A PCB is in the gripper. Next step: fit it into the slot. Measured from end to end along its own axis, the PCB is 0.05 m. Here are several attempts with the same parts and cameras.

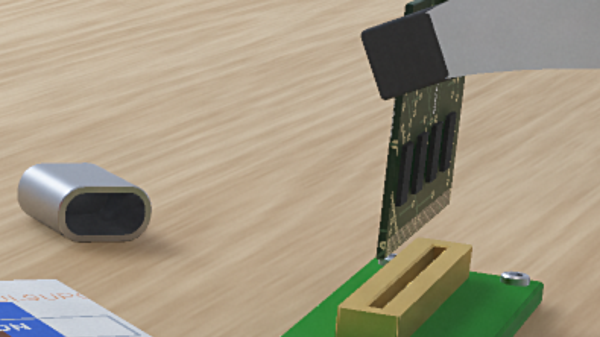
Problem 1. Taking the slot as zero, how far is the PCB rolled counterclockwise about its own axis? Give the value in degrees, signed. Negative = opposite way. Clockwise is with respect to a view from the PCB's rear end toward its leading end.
0

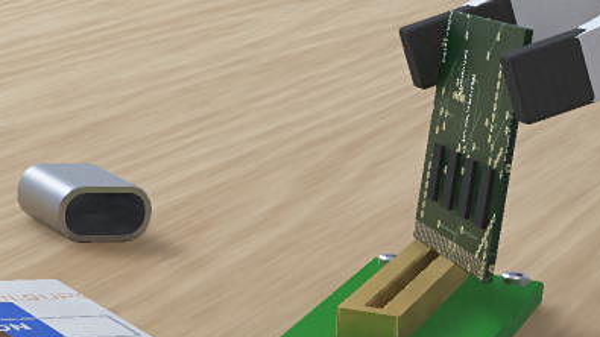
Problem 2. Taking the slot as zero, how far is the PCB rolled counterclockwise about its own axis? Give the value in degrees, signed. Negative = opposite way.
+24
